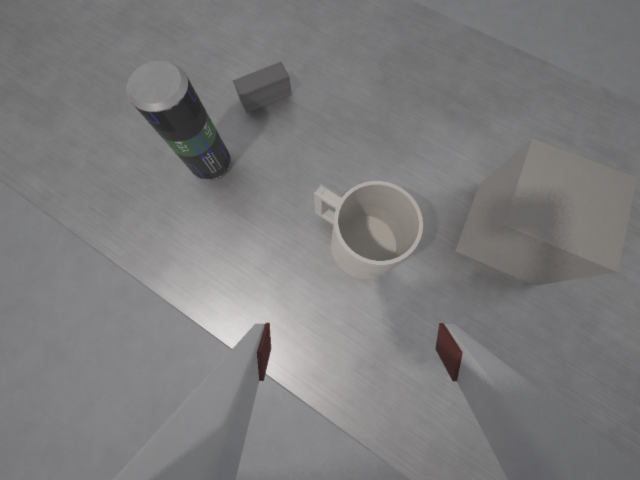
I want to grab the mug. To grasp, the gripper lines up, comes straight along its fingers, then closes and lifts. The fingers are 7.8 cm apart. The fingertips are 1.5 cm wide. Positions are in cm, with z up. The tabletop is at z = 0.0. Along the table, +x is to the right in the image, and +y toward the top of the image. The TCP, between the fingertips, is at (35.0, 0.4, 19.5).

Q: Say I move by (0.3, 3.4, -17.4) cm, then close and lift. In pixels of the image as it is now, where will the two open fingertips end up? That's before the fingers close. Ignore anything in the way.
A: (301, 294) and (374, 294)

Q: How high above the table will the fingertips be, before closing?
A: 2.1 cm

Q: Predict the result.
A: The fingers miss it, and close on air.
